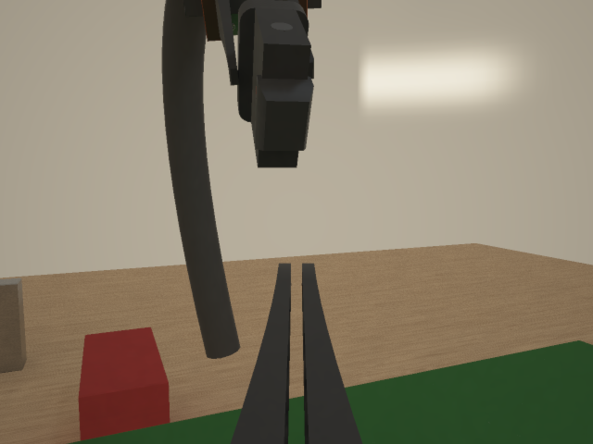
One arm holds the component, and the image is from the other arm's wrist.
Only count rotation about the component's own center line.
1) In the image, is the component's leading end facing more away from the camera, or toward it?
Toward
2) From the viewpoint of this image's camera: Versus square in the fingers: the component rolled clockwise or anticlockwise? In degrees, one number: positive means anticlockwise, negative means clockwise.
-6.6
